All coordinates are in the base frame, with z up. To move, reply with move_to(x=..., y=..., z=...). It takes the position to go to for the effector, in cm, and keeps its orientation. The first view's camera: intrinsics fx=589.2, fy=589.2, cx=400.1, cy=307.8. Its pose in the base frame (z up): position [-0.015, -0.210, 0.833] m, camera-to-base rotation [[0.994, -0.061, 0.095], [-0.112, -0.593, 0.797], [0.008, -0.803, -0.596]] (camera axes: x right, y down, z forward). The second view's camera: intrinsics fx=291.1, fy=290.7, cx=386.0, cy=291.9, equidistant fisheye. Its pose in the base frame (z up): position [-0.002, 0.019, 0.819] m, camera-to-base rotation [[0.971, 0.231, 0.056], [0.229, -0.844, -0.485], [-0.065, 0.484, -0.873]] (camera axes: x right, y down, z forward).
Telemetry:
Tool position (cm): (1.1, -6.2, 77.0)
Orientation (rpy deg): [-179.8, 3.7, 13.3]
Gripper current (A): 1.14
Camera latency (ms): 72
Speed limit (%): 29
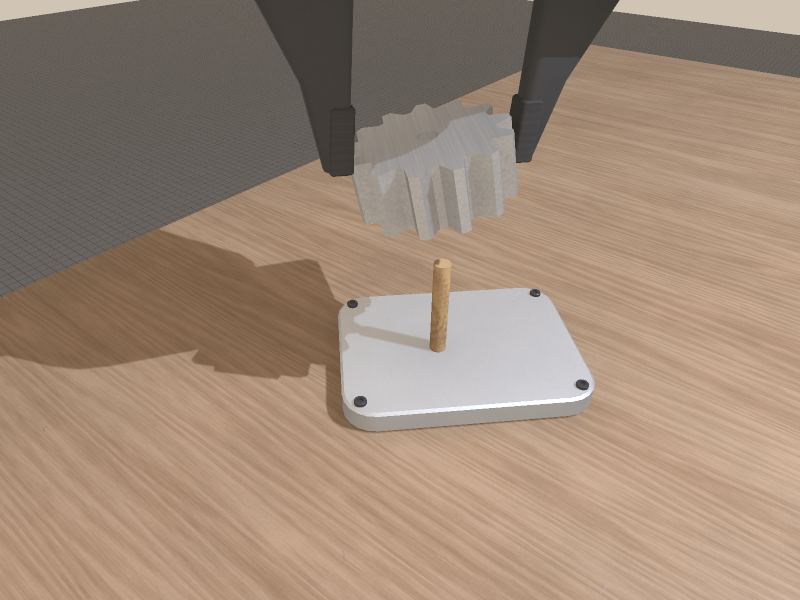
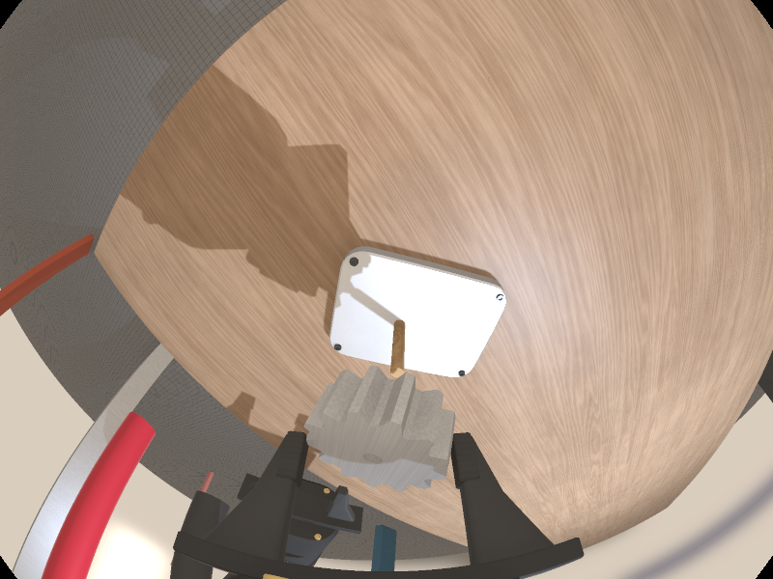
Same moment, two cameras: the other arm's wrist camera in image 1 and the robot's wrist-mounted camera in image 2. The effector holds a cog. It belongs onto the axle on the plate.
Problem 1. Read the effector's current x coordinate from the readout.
1.1
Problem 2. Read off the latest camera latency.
72 ms
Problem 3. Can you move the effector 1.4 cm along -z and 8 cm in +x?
move_to(x=9.1, y=-6.2, z=75.6)
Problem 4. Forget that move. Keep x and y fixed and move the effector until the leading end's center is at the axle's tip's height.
move_to(x=1.1, y=-6.2, z=74.8)
